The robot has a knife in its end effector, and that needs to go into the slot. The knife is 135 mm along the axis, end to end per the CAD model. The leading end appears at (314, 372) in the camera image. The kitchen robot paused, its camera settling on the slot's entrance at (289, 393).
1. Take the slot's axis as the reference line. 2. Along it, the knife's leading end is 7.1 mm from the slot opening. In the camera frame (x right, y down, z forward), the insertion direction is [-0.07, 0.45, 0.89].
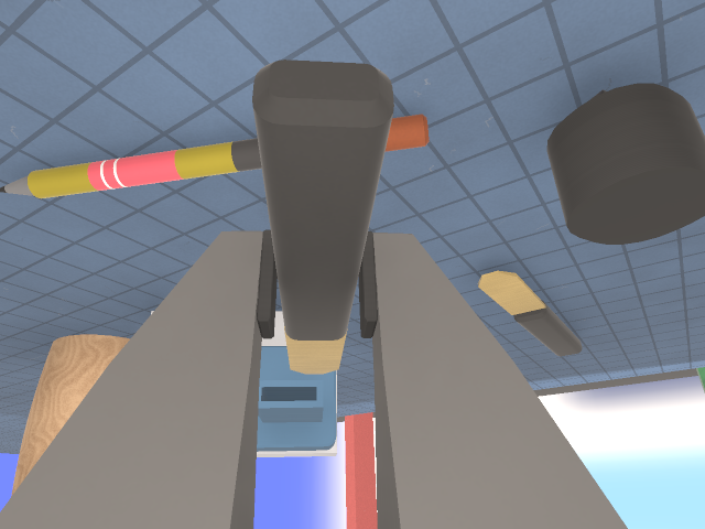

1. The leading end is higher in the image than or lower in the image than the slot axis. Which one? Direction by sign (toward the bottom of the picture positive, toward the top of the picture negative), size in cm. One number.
-0.62

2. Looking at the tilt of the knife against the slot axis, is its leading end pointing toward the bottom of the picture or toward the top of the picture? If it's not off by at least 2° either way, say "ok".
ok

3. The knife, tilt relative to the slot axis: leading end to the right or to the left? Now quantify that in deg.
1° left

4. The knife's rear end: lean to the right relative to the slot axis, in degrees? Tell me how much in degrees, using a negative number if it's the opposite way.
1

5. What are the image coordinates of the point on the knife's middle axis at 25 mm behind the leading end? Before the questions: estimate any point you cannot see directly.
(315, 353)

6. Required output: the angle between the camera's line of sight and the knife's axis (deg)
14

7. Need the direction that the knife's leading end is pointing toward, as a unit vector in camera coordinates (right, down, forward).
[-0.08, 0.44, 0.89]

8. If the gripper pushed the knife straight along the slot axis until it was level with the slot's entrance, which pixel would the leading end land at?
(314, 377)

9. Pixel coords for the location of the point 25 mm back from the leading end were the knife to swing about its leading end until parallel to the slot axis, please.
(314, 353)
